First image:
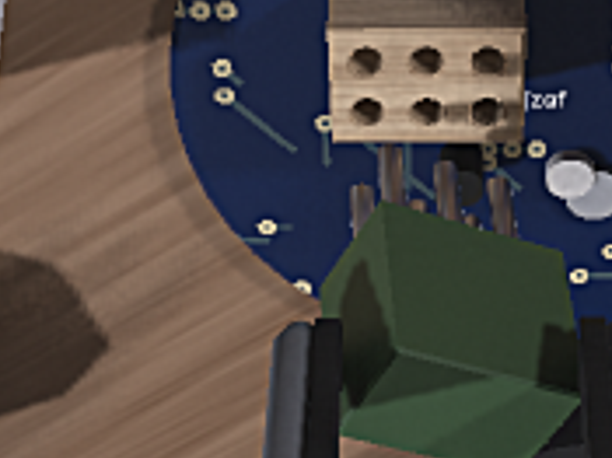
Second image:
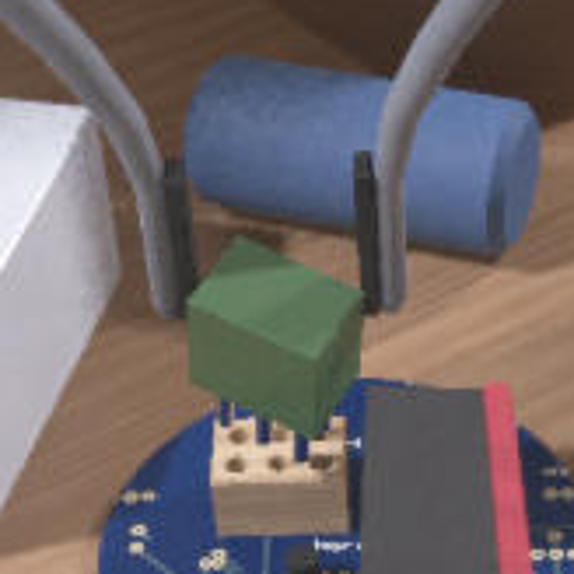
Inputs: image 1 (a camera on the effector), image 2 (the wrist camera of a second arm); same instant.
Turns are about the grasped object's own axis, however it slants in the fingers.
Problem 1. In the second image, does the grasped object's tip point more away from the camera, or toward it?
Away

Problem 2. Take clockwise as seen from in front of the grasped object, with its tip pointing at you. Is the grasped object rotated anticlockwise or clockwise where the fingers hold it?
Anticlockwise

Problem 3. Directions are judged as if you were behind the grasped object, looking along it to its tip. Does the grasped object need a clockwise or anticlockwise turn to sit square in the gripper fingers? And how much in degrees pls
28° anticlockwise

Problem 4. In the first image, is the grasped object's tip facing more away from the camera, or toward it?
Away

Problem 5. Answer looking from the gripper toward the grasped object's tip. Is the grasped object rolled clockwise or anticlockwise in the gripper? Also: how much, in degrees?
28° clockwise
